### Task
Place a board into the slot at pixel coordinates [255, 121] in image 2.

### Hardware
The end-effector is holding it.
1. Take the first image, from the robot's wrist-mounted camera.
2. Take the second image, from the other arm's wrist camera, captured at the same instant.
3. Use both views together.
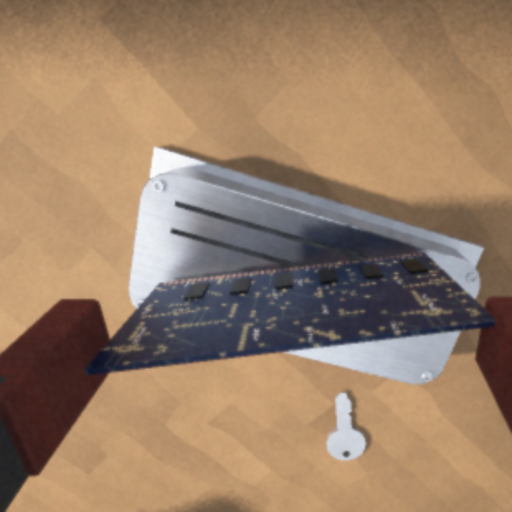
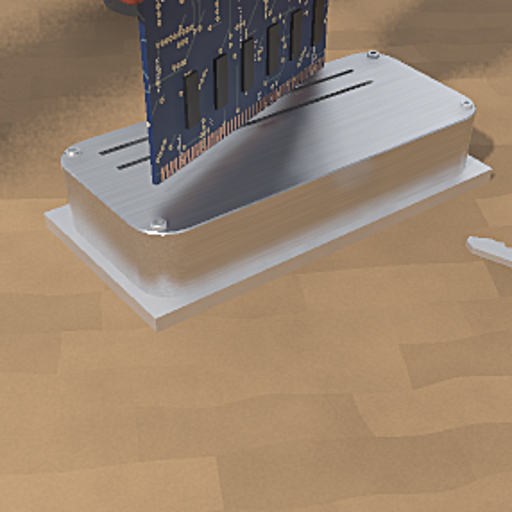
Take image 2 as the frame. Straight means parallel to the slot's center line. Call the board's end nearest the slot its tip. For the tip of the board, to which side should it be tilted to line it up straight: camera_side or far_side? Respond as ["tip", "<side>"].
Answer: ["tip", "far_side"]

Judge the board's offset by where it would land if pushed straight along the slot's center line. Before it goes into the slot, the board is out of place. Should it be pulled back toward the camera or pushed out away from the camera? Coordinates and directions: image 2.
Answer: Pushed out

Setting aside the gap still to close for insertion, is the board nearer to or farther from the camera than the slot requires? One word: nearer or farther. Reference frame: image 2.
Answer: nearer

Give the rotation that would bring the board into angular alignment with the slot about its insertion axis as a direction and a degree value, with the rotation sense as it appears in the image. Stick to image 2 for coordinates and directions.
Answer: clockwise 22 deg

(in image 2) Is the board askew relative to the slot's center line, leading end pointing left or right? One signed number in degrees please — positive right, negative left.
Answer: -1

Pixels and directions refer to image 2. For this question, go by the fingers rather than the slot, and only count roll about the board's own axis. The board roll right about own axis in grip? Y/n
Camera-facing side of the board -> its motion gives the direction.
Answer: Yes

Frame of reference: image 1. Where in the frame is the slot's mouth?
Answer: [303, 267]

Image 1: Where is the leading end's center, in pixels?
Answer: [293, 269]

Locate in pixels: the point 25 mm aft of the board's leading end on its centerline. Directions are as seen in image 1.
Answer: [293, 292]

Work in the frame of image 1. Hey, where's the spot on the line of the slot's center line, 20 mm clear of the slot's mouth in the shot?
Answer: [302, 285]

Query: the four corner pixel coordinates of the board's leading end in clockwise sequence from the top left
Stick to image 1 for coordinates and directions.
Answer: [166, 281], [417, 252], [417, 257], [167, 286]

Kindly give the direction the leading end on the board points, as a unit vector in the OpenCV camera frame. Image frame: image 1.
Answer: [-0.08, -0.40, 0.91]

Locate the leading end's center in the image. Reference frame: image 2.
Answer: [248, 118]

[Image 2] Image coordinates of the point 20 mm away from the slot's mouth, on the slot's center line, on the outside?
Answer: [255, 53]

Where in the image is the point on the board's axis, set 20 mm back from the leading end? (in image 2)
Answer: [248, 48]

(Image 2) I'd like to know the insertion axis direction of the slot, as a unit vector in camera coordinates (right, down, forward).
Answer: [-0.05, 0.67, 0.74]

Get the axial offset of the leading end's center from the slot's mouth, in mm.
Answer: 2.1 mm

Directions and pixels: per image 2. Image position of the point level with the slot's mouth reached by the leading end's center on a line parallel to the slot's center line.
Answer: [248, 125]

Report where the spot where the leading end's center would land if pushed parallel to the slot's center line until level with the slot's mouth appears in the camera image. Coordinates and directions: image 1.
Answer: [293, 267]
